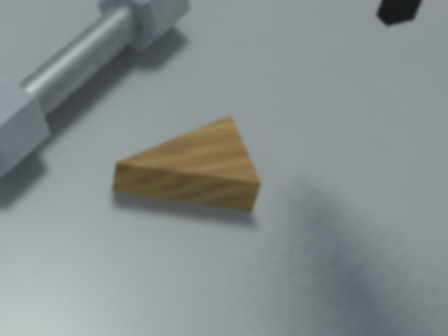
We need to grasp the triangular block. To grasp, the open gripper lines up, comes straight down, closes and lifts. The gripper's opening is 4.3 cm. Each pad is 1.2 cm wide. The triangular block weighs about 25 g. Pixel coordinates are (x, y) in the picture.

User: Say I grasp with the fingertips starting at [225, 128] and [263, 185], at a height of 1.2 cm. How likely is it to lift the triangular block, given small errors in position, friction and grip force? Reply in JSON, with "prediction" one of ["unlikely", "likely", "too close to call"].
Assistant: {"prediction": "unlikely"}
